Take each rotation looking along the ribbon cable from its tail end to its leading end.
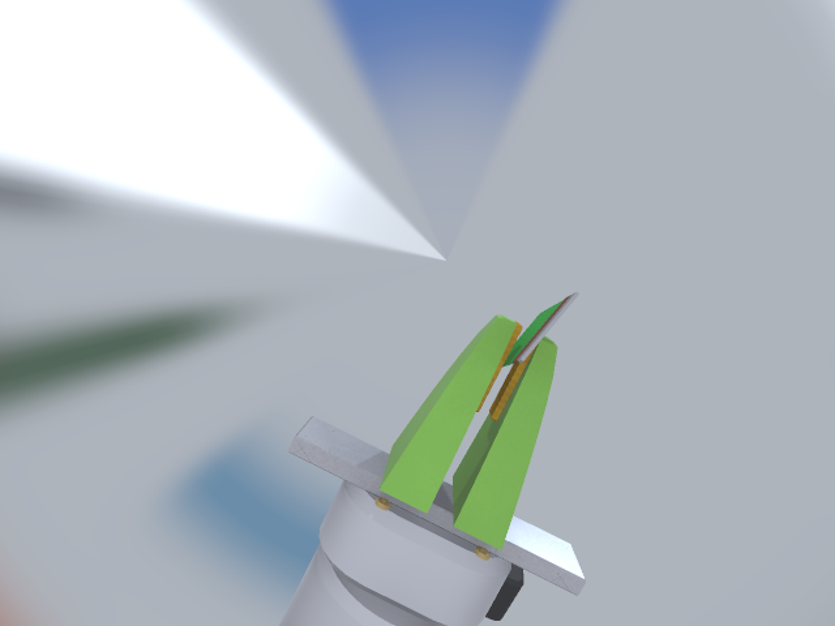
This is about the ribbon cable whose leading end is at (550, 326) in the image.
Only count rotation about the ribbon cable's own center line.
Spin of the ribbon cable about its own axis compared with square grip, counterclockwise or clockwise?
counterclockwise
